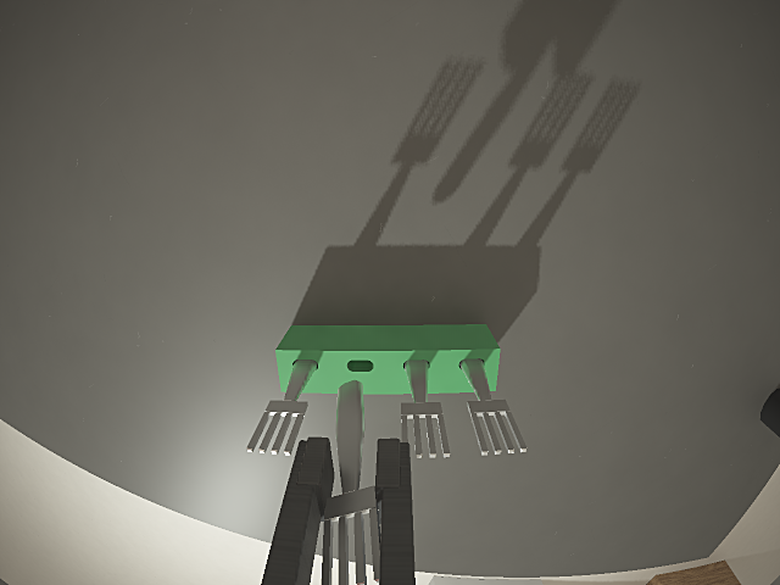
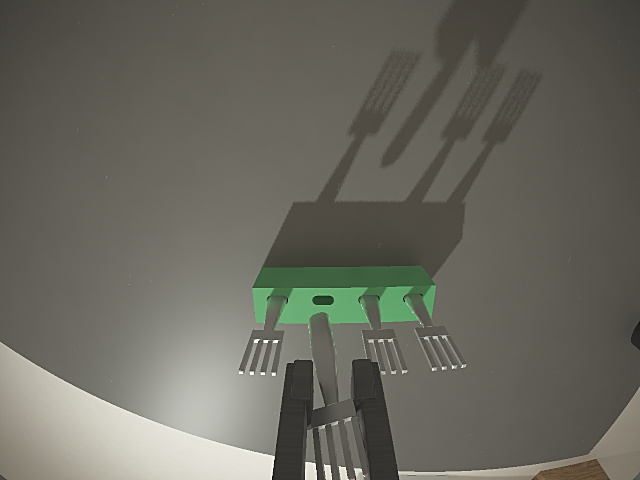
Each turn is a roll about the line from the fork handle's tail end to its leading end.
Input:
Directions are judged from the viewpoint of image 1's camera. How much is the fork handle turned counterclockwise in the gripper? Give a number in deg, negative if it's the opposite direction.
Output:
19

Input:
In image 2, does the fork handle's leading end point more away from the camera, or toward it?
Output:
away
